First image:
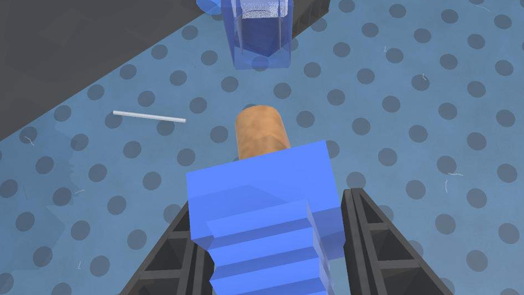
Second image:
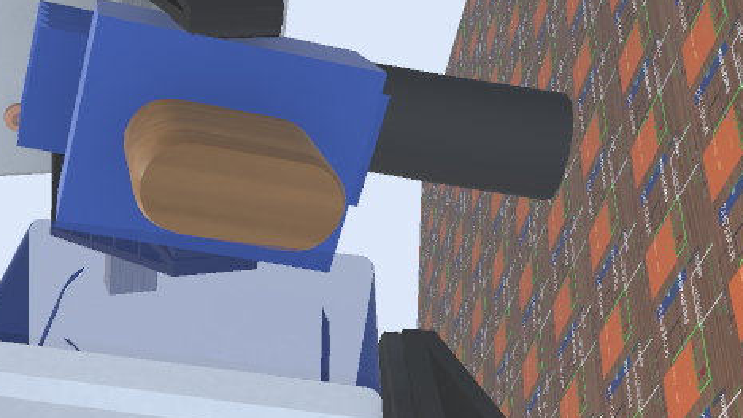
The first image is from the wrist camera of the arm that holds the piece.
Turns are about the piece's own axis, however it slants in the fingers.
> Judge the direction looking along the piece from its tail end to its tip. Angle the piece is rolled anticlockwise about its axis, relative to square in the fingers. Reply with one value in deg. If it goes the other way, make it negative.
10
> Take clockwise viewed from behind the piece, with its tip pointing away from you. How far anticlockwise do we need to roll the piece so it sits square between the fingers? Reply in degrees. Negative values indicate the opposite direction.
-10
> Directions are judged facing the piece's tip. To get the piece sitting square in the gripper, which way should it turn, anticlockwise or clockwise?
Anticlockwise
